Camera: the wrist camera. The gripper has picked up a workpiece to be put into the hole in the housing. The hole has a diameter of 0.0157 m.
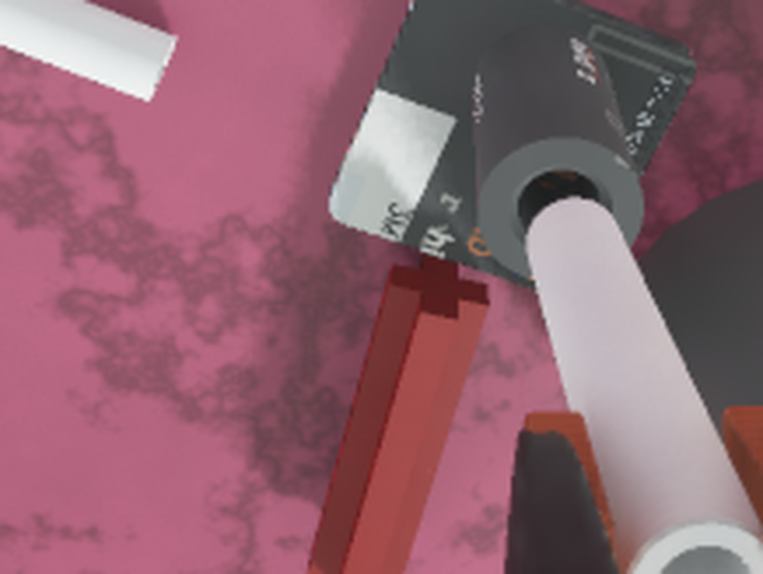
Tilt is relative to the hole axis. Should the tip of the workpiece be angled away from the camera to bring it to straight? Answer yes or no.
no
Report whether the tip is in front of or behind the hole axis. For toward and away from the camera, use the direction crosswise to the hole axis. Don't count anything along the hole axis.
In front
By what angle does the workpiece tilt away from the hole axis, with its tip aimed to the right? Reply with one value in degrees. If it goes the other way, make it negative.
-5
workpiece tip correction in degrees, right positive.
5
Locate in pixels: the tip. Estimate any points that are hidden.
x=573, y=242
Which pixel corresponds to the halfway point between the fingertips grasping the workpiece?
x=653, y=450
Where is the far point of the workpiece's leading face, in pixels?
x=580, y=285
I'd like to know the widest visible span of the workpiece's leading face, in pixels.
94
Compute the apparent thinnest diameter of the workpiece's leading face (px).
87
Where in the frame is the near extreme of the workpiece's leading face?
x=565, y=199
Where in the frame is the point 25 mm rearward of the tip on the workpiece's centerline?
x=602, y=319
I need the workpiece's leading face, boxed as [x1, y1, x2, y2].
[526, 198, 619, 286]
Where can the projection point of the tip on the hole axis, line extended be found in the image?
x=573, y=296
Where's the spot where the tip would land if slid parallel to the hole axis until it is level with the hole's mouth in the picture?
x=560, y=163
